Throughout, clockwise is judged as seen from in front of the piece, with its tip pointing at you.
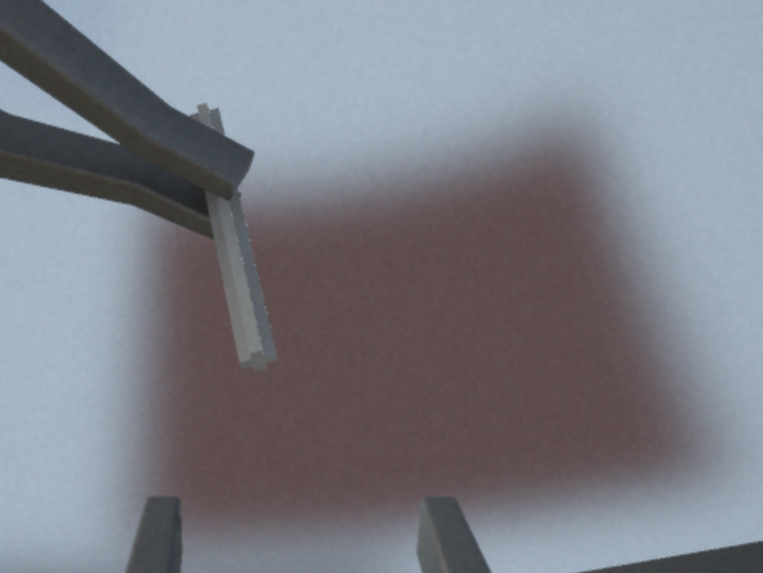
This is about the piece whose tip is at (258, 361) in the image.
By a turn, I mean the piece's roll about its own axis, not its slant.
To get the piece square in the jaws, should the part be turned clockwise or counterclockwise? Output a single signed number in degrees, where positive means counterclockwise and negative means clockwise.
-23.3

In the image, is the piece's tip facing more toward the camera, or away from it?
toward
